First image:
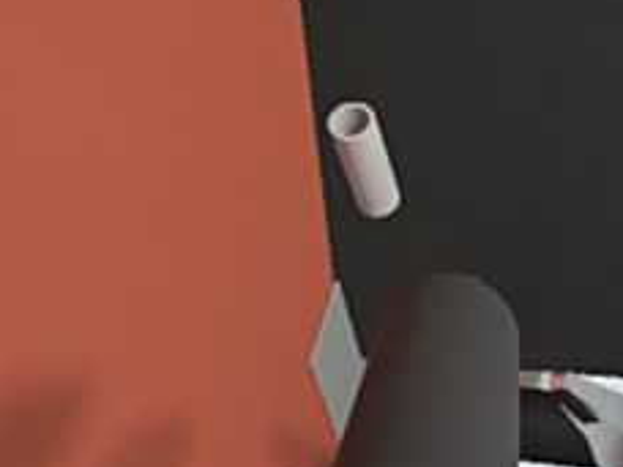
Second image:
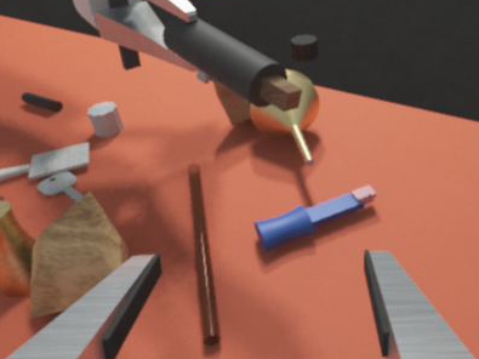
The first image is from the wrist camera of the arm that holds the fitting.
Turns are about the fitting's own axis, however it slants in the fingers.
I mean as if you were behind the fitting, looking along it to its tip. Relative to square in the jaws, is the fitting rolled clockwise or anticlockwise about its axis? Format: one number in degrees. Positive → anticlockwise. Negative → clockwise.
+12
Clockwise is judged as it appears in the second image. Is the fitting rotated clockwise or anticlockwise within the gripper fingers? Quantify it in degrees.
12 deg clockwise
